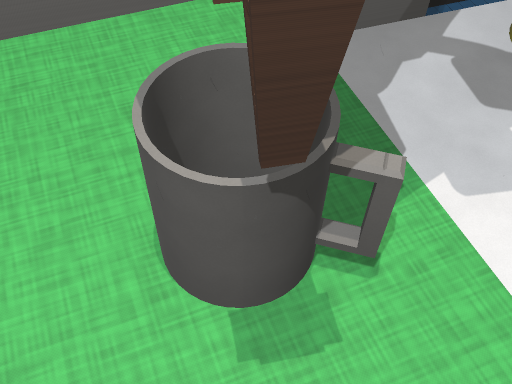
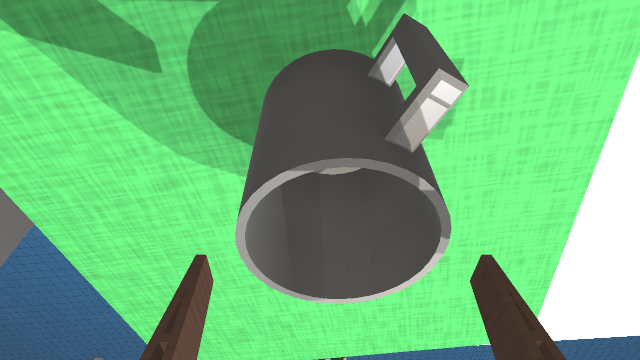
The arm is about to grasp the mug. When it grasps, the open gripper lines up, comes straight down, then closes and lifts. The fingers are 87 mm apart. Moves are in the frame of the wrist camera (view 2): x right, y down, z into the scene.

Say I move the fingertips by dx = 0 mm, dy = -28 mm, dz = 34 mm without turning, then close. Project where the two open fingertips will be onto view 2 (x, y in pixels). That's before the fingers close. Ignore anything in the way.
[234, 182] and [441, 183]

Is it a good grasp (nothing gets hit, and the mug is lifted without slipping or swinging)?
Yes.

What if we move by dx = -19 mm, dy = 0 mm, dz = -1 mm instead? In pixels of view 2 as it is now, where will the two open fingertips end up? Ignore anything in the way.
[151, 268] and [419, 268]

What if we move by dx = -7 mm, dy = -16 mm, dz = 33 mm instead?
[215, 211] and [425, 211]
